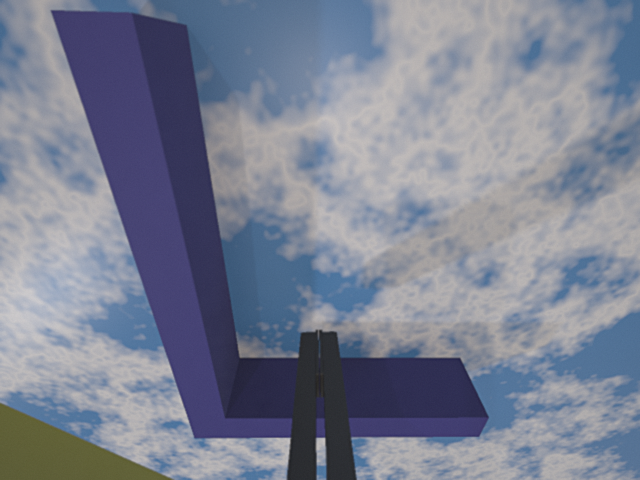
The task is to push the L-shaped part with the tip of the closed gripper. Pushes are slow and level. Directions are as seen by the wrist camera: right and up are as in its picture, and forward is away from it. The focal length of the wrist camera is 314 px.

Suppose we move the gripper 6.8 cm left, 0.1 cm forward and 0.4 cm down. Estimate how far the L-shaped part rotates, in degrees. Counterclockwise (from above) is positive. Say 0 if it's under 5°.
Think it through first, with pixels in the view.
The push goes from [319, 340] to [154, 349].
In the view, it goes mostly left.
The center of mass is at [271, 336]. Projected to the push's height, it's at [270, 344].
The push's line passes through the center of mass.
Pushing left, through the center of mass, slides it with almost no turn.
Answer: 0

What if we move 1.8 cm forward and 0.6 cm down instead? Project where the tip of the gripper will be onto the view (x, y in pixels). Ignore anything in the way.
[319, 341]
